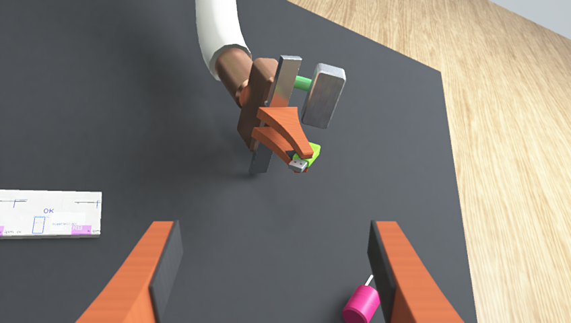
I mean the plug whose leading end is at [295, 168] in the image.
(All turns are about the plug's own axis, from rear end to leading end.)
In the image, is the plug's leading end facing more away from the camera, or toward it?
toward

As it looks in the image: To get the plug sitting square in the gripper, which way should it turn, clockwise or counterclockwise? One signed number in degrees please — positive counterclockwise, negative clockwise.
-10
